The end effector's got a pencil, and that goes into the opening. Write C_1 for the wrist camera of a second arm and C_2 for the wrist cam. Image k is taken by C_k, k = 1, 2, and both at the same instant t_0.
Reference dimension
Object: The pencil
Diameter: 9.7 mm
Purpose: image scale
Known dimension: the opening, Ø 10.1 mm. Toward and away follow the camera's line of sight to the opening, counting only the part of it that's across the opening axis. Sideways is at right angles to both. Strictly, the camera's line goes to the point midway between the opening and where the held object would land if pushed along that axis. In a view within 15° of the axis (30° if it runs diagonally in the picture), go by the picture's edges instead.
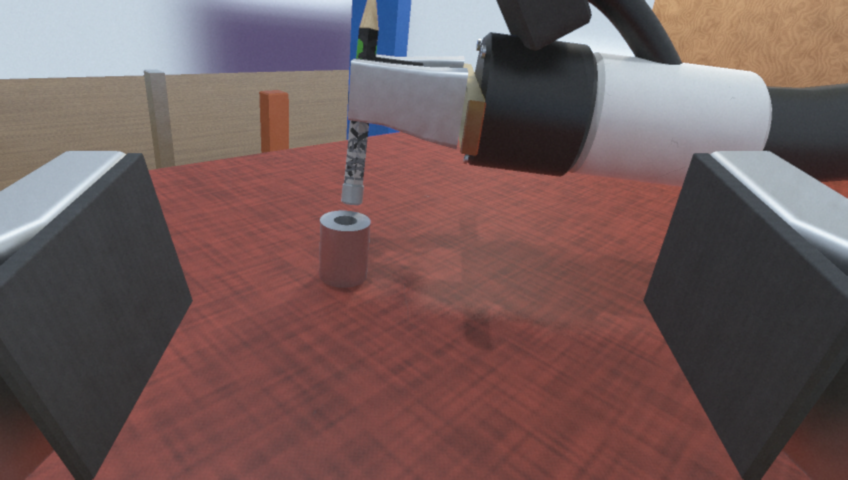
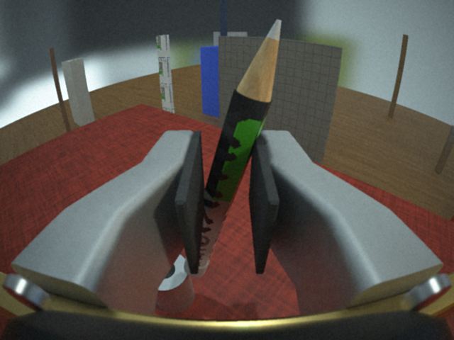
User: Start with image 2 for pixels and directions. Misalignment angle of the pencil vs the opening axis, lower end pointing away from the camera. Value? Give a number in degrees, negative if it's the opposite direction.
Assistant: +6

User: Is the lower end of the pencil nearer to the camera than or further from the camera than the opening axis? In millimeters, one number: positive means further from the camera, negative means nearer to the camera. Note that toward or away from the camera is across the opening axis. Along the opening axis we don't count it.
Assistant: -5

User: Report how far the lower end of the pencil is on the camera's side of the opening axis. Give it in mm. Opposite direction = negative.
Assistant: +5

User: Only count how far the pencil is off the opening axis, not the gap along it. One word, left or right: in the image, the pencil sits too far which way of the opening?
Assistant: right

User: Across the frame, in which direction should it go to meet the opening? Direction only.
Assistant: left

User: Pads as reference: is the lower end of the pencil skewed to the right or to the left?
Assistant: Left

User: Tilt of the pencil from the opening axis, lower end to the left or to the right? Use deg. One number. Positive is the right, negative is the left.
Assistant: -14
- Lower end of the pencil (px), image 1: (351, 203)
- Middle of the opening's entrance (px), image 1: (345, 220)
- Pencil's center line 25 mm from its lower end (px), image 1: (357, 148)
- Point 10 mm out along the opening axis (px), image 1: (346, 198)
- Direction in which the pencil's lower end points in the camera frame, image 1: [-0.12, 0.98, 0.17]
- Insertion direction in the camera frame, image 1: [-0.10, 0.90, 0.43]
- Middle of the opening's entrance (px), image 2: (164, 269)
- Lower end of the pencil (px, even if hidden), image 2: (194, 268)
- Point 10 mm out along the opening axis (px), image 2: (159, 256)
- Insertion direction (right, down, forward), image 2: [0.00, 0.83, 0.56]
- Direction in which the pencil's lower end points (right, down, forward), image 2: [-0.27, 0.80, 0.54]
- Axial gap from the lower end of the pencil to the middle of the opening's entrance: 2 mm
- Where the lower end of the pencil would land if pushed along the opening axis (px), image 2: (195, 271)
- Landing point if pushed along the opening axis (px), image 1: (351, 208)

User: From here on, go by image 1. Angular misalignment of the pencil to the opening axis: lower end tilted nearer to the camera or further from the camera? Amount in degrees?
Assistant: 15 degrees nearer

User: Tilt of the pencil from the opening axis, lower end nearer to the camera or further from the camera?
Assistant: Nearer
